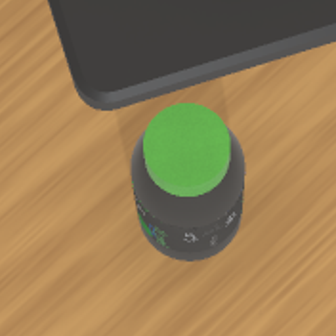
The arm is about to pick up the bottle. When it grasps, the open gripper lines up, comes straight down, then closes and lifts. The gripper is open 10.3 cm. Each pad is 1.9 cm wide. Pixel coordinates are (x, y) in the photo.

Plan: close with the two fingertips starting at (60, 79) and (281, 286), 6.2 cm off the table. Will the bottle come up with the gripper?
Yes.
